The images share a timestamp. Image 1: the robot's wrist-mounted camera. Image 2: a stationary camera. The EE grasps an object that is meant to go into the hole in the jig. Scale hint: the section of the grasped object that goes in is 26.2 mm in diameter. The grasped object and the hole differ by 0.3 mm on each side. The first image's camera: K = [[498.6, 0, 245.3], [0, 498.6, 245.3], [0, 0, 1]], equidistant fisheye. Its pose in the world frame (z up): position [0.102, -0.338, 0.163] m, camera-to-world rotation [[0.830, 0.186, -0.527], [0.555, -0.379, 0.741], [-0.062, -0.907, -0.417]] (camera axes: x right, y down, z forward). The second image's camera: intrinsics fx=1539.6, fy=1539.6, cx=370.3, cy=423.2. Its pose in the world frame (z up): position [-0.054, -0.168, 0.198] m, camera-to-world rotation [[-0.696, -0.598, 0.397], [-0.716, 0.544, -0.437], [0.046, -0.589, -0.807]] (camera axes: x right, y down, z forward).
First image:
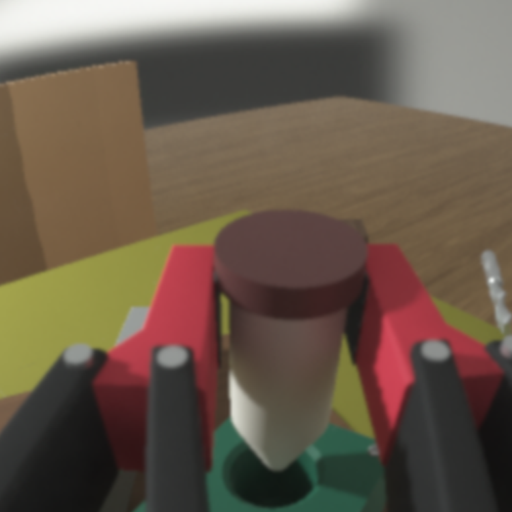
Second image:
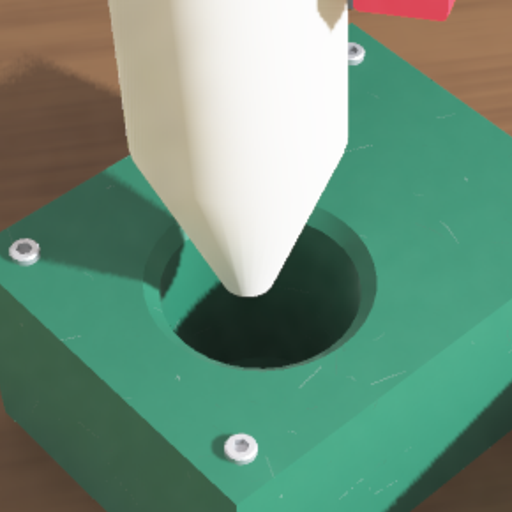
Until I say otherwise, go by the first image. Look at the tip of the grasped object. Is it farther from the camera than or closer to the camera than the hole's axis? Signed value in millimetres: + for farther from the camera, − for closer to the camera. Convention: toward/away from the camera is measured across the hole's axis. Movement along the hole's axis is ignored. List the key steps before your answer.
The first image: bottom at (277, 461), hole at (273, 469)
The second image: bottom at (248, 279), hole at (260, 279)
Let g be the gap along the axis, d the offset away from the first image's camera, and s the offset to the right in the first image
s ≈ 1.1 mm
In the first image it looks 2.3 mm out along the axis: 0.64 g + 0.77 d = 2.3
In the second image it looks 0.0 mm out along the axis: 0.66 g - 0.72 d + 0.21 s = 0.0
Solving: g = 1.5 mm, d = 1.7 mm
Answer: 1.7
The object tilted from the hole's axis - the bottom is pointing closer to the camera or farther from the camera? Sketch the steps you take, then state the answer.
Bottom at (277, 461)
50 mm back along its center line: (285, 336)
If it were straight, that would be at (271, 325)
The difference has a component of 11.4 px closer to the camera
At about 2.41 px/mm, that's 11.4 / 2.41 = 4.7 mm
Its rear end leans asin(4.7 / 50) = 5° that way, so its bottom points farther from the camera
Answer: Farther
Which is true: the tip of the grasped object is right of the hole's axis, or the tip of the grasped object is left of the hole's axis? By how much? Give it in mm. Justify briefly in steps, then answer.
Bottom at (277, 461), hole at (273, 469)
Gap along the axis ≈ 1.5 mm
Pushed straight in, it lands at (277, 464)
Its miss has a component of 3.8 px right
Scale that way ≈ 3.35 px/mm
Offset = 3.8 / 3.35 = 1.1 mm
Answer: Right, 1.1 mm
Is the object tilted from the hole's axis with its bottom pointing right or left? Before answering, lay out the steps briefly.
Bottom at (277, 461)
50 mm back along its center line: (285, 336)
If it were straight, that would be at (271, 325)
The difference has a component of 13.0 px right
At about 4.25 px/mm, that's 13.0 / 4.25 = 3.1 mm
Its rear end leans asin(3.1 / 50) = 4° that way, so its bottom points left
Answer: Left
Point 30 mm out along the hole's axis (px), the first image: (270, 396)
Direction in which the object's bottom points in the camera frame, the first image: [0.00, 0.86, 0.50]
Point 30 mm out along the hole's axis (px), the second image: (257, 107)
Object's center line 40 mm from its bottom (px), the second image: (229, 13)
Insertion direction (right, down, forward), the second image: [-0.05, 0.59, 0.81]
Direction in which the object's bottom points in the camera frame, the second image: [-0.01, 0.67, 0.74]
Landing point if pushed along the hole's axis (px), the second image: (248, 287)
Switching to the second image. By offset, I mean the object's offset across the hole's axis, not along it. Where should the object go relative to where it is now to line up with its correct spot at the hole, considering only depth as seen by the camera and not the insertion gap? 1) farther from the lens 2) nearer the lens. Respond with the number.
1
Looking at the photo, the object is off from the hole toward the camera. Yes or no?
Yes
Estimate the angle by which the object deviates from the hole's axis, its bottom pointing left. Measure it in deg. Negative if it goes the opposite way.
-2
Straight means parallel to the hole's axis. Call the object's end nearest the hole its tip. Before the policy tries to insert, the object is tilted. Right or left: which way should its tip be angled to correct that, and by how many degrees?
Left, 2 degrees
